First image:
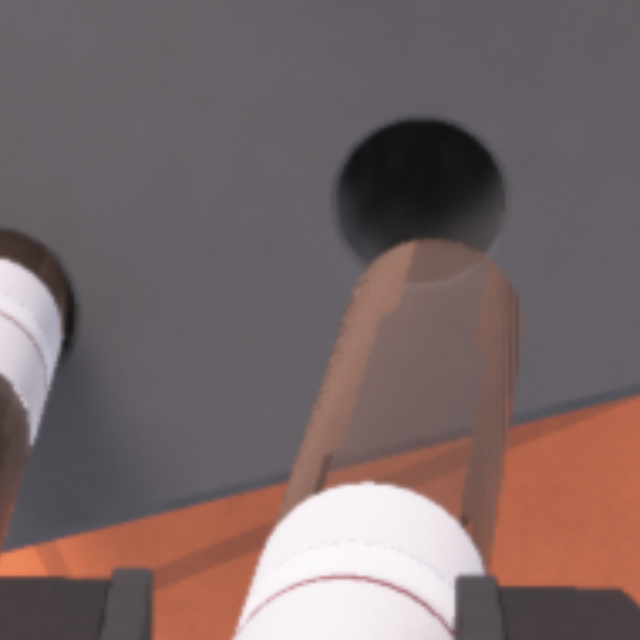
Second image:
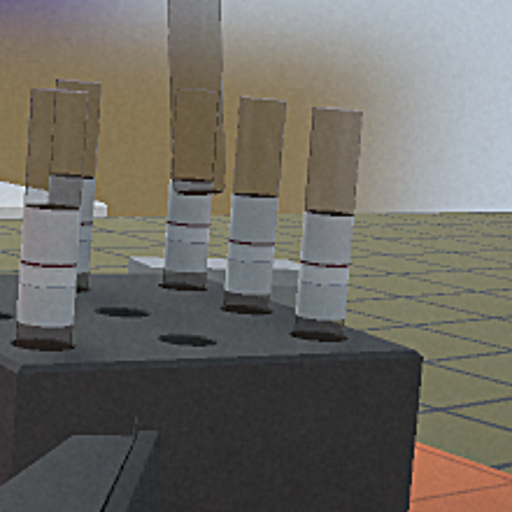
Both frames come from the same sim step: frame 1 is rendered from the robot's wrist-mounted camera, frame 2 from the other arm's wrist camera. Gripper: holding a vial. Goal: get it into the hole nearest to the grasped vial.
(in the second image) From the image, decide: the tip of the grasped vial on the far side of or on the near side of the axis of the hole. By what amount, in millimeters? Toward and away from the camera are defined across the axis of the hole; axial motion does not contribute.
0.4 mm to the far side

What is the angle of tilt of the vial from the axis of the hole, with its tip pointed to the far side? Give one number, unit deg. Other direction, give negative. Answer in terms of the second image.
+1

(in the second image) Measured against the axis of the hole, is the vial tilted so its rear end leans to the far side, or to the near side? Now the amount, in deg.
1 deg to the near side

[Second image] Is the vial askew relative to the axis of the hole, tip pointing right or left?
right

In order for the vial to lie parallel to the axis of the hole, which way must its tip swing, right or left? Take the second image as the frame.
left
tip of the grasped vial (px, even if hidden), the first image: (435, 318)
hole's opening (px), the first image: (420, 202)
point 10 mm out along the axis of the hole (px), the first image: (426, 245)
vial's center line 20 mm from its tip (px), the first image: (406, 442)
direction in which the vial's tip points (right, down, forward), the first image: [0.13, -0.26, 0.96]
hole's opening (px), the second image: (188, 340)
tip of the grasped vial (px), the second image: (199, 192)
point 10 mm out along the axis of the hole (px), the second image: (193, 284)
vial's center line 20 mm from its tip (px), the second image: (196, 77)
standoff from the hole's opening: 26.3 mm
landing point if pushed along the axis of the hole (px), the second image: (187, 339)
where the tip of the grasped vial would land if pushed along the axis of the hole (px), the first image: (420, 195)
